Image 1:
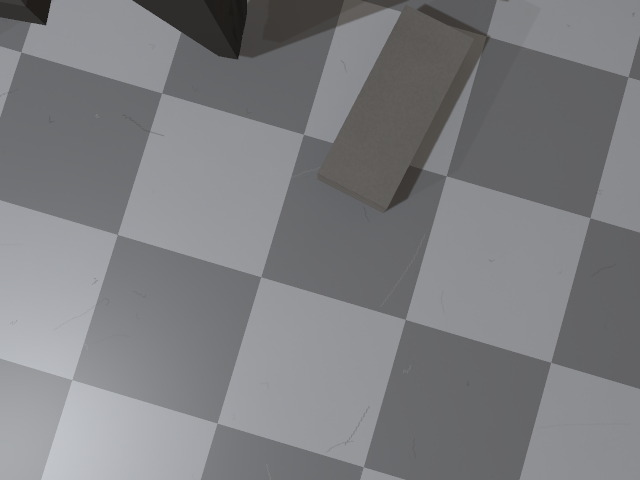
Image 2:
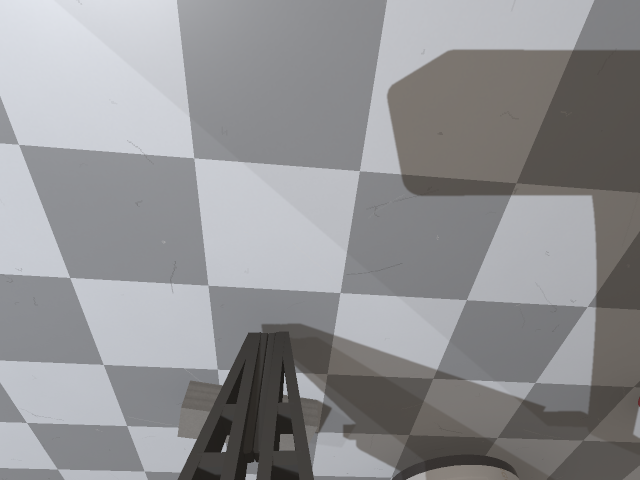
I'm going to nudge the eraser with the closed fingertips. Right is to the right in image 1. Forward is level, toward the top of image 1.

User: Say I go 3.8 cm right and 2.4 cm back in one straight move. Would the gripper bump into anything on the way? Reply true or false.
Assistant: true
